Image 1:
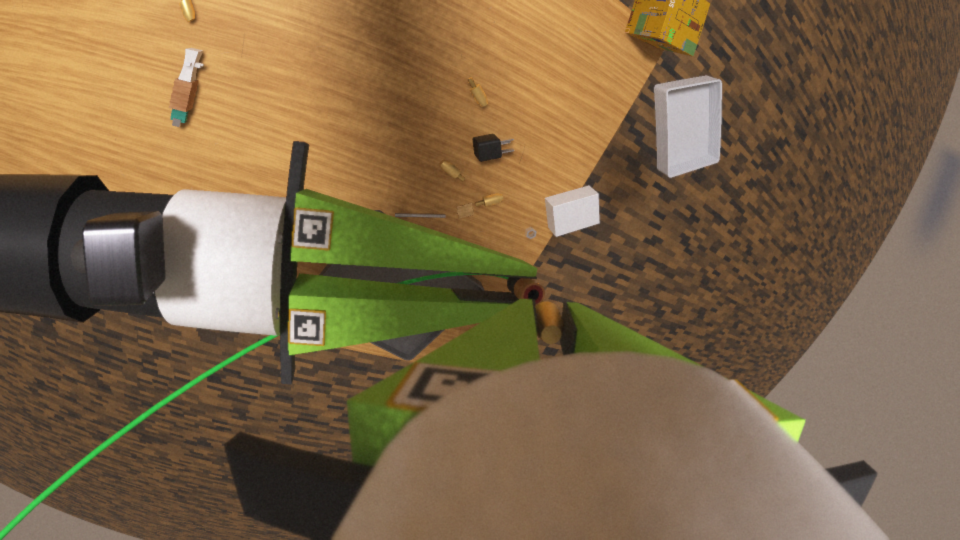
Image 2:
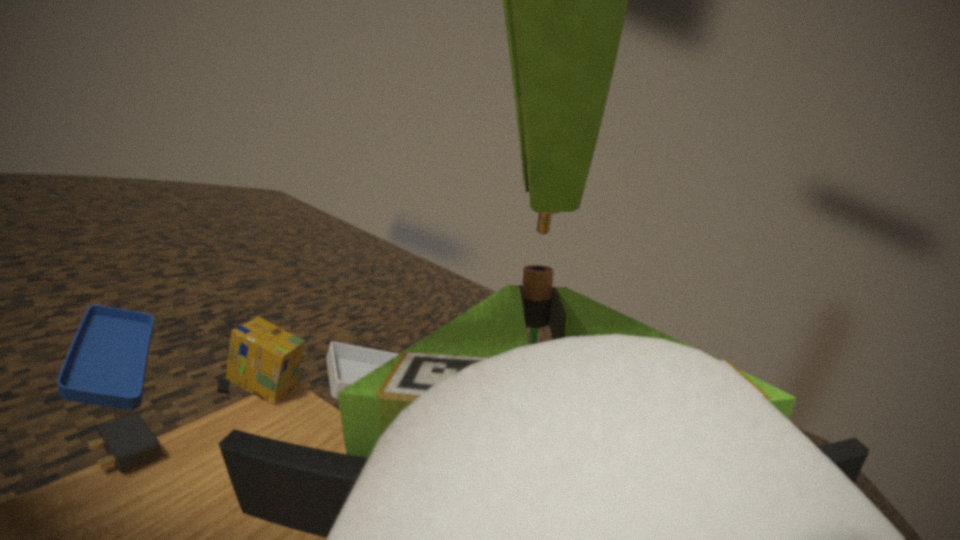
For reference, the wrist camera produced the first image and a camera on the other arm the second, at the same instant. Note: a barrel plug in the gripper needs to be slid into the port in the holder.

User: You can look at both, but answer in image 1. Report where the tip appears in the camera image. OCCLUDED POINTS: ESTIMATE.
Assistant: [543, 306]
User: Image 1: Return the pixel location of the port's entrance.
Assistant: [533, 295]
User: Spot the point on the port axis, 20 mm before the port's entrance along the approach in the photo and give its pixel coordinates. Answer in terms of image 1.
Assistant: [549, 307]
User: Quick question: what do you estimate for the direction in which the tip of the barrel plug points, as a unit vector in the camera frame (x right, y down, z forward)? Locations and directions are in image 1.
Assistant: [0.06, -0.25, 0.97]
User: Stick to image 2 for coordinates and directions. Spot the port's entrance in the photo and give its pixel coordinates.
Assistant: [538, 268]
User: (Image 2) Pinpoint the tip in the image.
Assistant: [542, 232]
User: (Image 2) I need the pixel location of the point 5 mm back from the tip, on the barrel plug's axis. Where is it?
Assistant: [544, 221]
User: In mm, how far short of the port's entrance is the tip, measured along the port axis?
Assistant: 15.5 mm
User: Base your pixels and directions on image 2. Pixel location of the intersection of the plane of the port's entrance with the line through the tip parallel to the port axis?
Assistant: [540, 269]
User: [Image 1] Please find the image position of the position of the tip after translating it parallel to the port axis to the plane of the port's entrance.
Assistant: [531, 296]
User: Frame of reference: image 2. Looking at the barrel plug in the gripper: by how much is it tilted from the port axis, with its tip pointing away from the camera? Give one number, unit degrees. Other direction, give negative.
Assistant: +17
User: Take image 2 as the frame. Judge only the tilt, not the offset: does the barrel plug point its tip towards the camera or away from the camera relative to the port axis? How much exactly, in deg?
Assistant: away, 17°
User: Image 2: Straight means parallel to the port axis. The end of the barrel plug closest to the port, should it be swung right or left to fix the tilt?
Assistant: It should be swung right.
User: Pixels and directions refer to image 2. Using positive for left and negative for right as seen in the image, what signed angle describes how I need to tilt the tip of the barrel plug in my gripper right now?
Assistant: -4°
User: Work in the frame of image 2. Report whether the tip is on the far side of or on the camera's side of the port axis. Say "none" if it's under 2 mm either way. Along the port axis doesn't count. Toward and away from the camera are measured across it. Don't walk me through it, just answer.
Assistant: none
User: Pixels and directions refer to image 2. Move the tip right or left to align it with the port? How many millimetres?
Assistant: left, 0.9 mm
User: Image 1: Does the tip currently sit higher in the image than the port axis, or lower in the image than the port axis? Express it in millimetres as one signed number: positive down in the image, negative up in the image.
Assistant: +0.7
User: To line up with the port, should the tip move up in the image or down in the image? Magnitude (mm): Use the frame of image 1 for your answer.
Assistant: up, 0.7 mm
